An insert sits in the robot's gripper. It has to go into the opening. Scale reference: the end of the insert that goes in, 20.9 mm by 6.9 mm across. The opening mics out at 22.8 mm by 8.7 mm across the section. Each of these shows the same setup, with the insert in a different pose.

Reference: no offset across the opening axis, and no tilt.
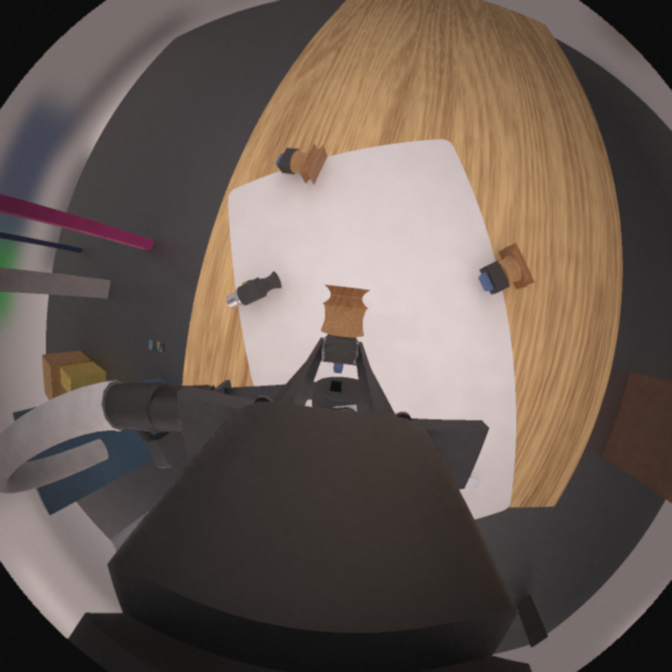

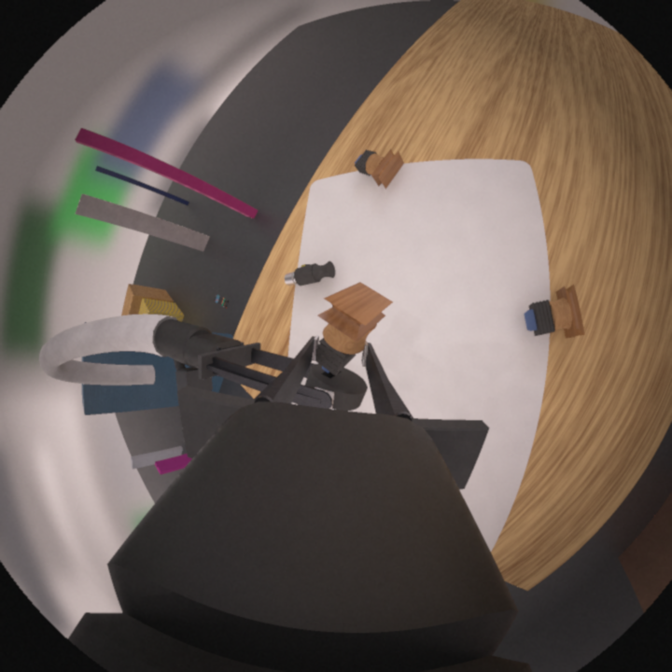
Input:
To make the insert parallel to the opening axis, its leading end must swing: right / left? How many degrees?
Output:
right, 5°
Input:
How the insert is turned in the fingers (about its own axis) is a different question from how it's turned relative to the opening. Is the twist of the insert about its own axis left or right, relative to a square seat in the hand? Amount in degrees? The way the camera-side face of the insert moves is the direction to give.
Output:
left, 26°
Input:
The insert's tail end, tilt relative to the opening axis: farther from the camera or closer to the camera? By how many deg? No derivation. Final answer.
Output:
closer, 20°
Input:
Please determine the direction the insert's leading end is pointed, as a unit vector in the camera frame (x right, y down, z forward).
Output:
[-0.36, 0.76, 0.55]

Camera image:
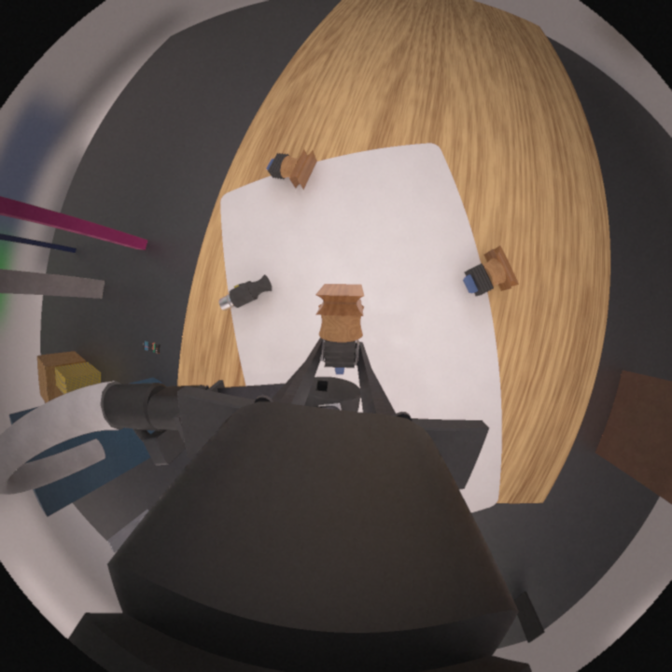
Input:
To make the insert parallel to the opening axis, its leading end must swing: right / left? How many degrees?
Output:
left, 5°
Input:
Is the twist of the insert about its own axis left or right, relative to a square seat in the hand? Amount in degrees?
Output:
0°
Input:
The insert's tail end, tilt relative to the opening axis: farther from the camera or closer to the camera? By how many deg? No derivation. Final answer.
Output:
closer, 9°
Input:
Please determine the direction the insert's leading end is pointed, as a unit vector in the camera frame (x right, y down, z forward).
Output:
[-0.02, 0.94, 0.33]

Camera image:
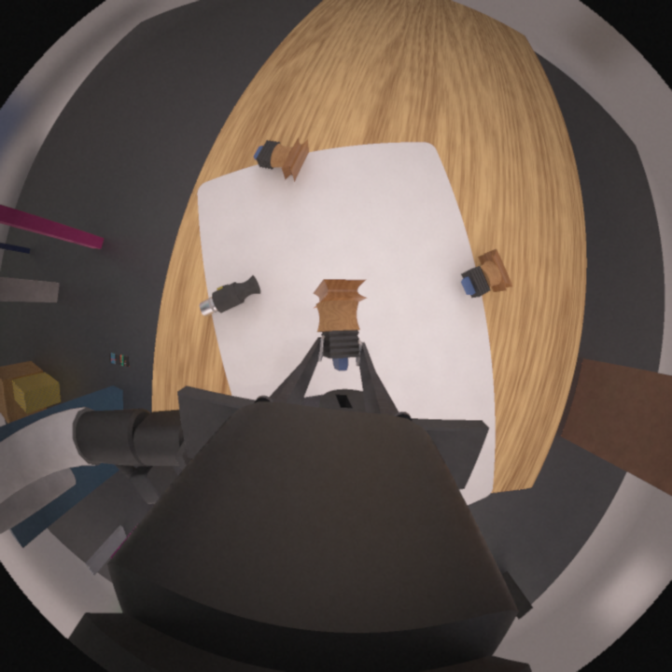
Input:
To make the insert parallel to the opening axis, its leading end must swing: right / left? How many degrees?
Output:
left, 10°
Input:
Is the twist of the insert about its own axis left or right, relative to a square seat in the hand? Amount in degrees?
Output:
right, 14°
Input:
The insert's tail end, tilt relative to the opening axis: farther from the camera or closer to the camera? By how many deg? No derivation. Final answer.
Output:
farther, 10°
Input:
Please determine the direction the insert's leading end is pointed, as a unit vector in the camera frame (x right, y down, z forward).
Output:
[0.05, 1.00, -0.01]

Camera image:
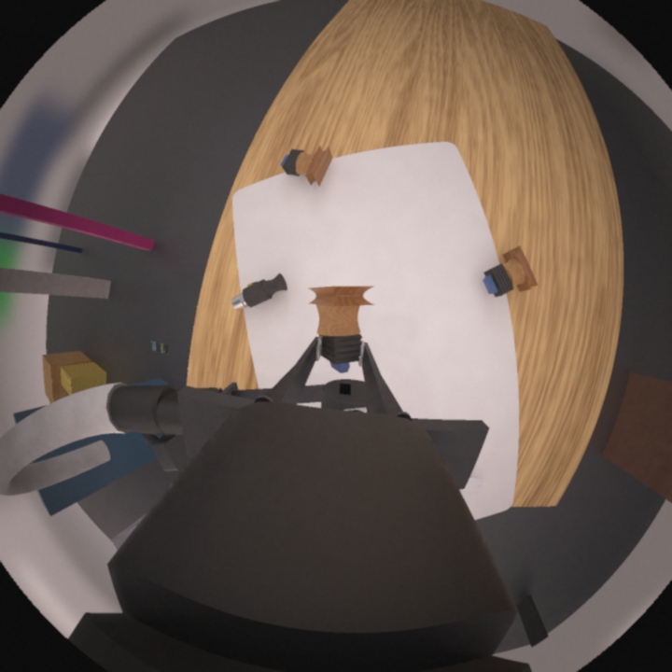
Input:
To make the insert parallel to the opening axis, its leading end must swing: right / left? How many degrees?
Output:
left, 7°
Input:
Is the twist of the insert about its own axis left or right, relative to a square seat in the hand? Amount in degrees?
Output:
right, 26°
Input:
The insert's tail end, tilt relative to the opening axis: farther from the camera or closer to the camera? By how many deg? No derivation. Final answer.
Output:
0°
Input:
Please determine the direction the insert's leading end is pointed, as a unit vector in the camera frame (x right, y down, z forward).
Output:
[0.01, 0.99, 0.17]

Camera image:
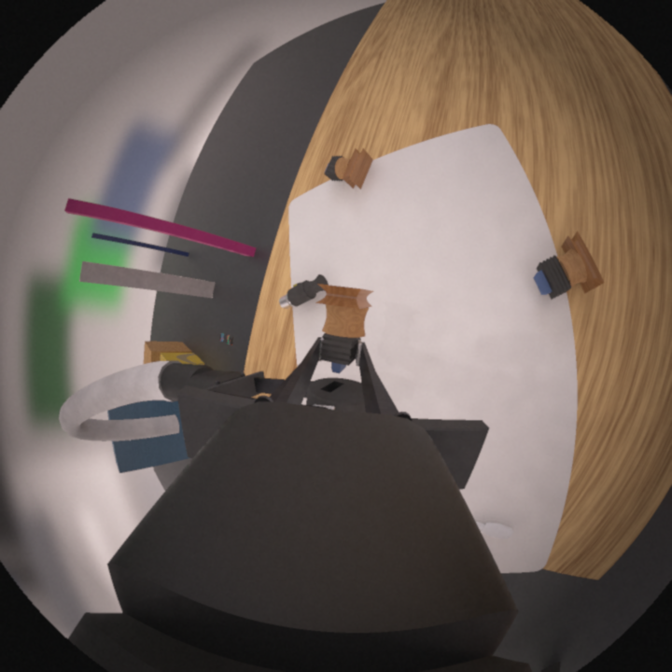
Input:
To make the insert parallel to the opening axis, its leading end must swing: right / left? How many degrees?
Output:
0°
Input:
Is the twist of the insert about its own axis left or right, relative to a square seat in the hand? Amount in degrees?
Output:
left, 15°
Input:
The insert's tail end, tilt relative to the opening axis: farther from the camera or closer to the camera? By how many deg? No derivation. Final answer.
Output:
0°
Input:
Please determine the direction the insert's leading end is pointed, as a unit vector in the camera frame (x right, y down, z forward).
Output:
[-0.12, 0.98, 0.18]

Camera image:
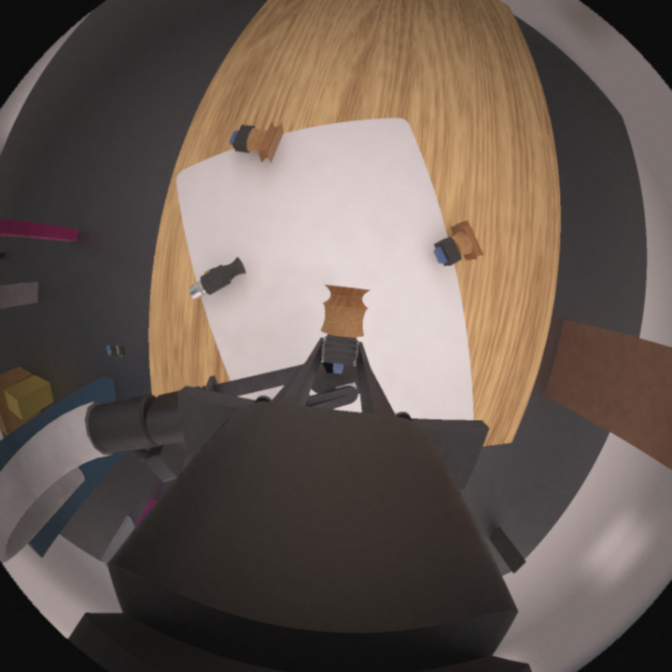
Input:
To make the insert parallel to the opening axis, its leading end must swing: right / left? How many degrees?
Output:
right, 3°
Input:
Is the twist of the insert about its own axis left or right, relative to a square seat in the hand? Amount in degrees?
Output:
0°
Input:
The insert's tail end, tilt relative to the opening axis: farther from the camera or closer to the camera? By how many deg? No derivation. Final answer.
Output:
farther, 8°
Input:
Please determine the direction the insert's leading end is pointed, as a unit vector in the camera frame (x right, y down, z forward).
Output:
[-0.11, 0.98, 0.17]

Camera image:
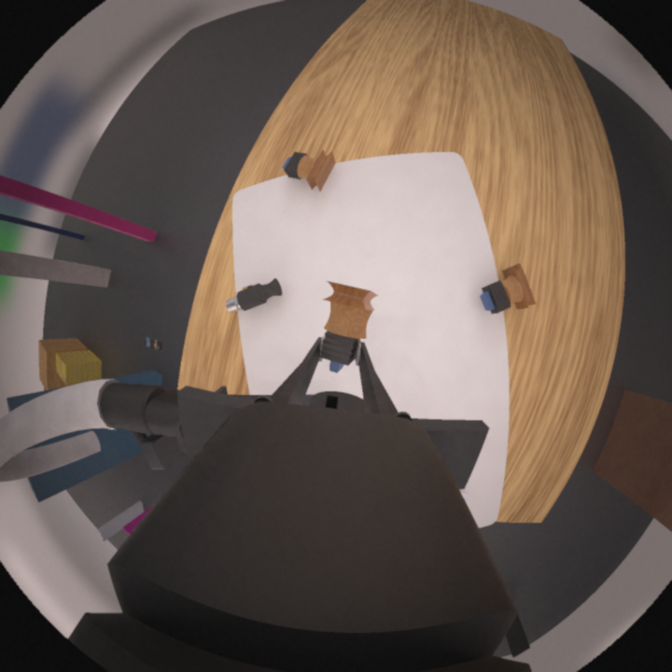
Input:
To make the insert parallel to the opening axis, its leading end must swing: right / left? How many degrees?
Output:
right, 4°
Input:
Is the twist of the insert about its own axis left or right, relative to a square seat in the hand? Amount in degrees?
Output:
left, 13°
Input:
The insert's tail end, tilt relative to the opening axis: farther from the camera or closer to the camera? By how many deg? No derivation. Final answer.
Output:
farther, 1°
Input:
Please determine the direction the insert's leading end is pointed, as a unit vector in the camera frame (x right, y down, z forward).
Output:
[-0.23, 0.96, 0.15]
